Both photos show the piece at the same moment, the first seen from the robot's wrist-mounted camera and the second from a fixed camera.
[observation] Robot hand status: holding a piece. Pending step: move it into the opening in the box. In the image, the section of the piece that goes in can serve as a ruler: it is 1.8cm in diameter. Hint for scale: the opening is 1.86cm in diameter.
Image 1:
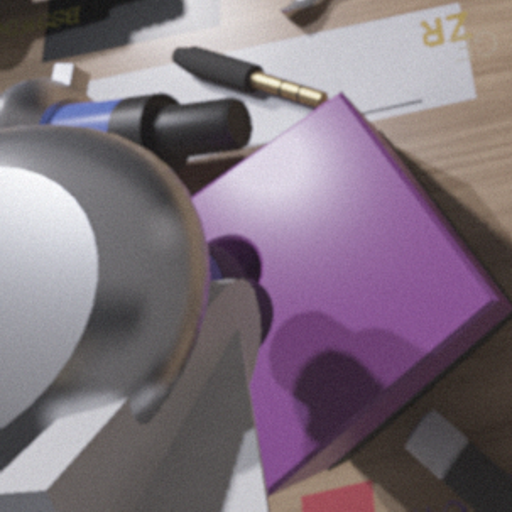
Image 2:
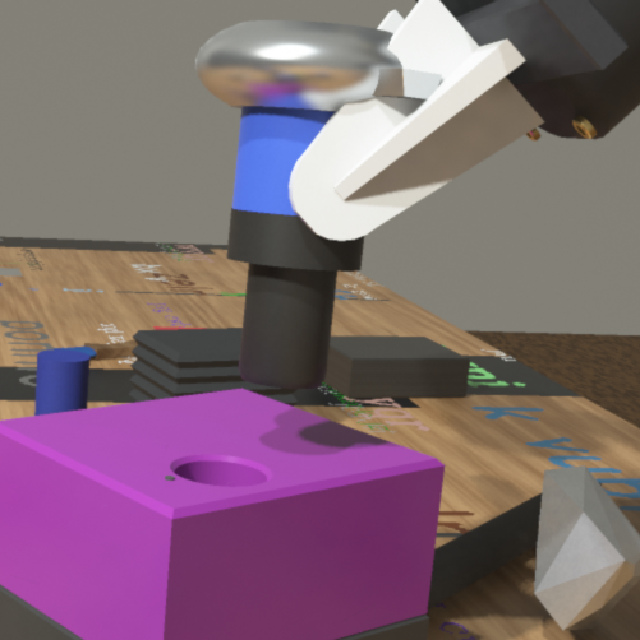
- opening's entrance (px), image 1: [223, 275]
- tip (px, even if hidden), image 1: [235, 320]
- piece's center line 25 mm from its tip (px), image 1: [173, 316]
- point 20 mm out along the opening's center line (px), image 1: [174, 264]
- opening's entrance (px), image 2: [221, 470]
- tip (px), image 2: [281, 381]
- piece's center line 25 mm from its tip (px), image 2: [293, 261]
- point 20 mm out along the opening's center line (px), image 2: [229, 373]
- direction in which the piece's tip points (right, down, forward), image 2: [-0.08, 0.98, 0.16]
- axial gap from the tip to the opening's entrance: 1.6 cm
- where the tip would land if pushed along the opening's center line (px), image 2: [274, 454]
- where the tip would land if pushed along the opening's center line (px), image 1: [269, 322]
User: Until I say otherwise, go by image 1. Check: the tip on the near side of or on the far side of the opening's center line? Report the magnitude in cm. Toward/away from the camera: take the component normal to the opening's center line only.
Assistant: 1.5 cm to the near side
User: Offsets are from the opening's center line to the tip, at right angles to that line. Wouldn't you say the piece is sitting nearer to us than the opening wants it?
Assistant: Yes
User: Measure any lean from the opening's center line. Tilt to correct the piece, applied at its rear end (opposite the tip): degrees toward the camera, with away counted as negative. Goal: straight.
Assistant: -5°
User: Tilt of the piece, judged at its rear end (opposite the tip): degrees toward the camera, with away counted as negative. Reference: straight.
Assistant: 5°
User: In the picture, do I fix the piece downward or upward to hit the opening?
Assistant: Fix it upward in the picture.
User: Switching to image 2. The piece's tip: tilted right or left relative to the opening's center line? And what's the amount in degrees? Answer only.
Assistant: 1° left
